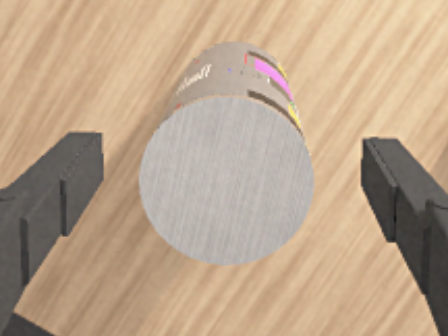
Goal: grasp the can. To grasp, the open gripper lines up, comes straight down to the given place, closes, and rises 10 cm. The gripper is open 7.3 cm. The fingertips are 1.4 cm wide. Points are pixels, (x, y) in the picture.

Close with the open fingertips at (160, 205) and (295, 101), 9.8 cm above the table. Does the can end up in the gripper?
Yes
